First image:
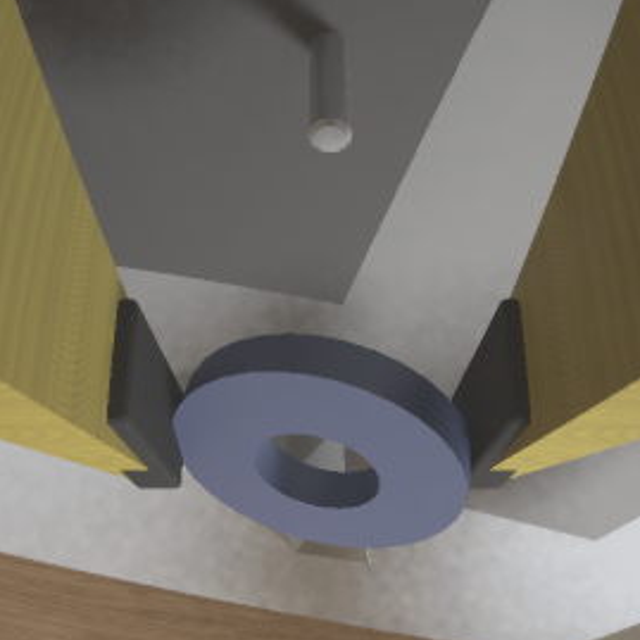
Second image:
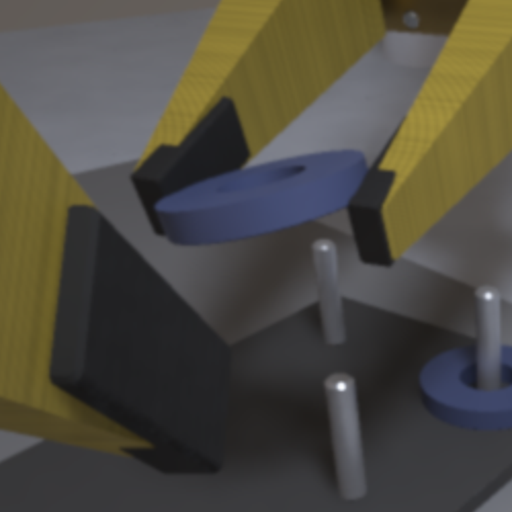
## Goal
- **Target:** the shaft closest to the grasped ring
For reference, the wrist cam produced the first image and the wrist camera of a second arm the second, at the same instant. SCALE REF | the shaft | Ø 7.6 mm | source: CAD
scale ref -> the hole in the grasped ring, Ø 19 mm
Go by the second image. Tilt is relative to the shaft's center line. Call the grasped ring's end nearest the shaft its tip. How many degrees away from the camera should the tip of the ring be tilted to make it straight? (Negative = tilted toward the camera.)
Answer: 9°
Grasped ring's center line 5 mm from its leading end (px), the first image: (318, 462)
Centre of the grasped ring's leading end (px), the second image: (272, 211)
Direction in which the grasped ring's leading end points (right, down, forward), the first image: [0.24, -0.84, 0.49]
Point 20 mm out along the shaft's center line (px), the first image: (331, 209)
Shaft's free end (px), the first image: (330, 138)
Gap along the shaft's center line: 50 mm
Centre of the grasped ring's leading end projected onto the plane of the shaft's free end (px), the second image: (302, 413)
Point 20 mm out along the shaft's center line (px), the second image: (330, 307)

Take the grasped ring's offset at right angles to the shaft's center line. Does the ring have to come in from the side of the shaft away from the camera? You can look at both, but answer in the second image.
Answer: No

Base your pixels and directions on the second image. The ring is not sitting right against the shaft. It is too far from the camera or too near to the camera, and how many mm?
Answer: Too near to the camera, by 15 mm.
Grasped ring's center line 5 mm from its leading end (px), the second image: (264, 188)

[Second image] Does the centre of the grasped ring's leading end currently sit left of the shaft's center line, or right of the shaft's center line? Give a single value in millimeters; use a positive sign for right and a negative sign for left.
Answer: -10
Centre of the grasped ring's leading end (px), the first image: (326, 435)
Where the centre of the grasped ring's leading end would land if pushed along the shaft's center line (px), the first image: (325, 216)
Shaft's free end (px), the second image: (339, 378)

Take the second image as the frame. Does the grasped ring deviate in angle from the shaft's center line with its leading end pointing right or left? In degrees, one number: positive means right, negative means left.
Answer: 10

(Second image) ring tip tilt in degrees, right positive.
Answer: 10

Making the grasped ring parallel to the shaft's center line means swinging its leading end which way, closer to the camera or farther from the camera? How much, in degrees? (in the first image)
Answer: Closer, 3°

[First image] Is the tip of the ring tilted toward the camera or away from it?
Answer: away
